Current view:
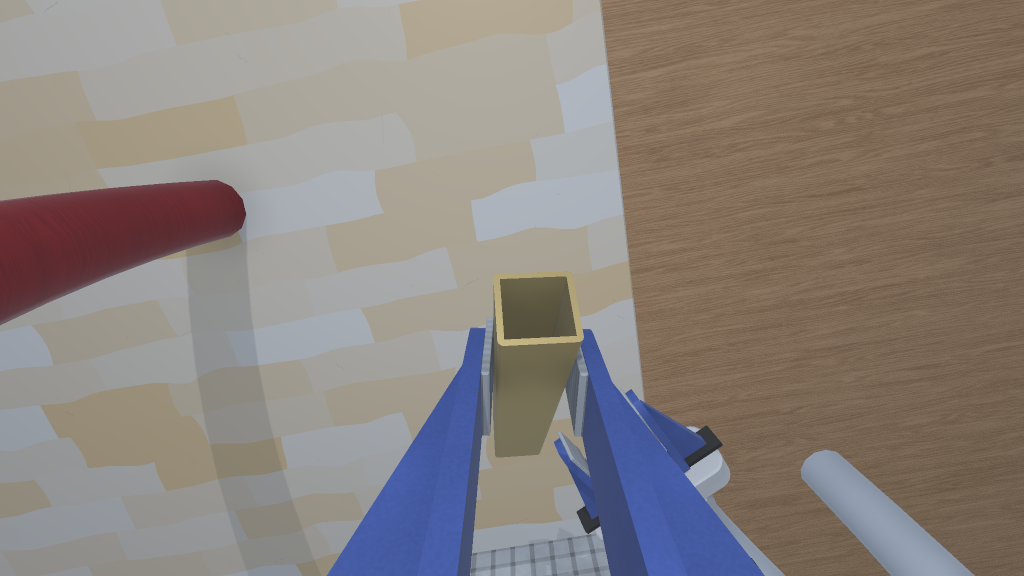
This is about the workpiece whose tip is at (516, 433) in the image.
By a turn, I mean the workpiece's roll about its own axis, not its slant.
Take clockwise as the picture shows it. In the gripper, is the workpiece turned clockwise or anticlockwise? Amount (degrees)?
5° anticlockwise
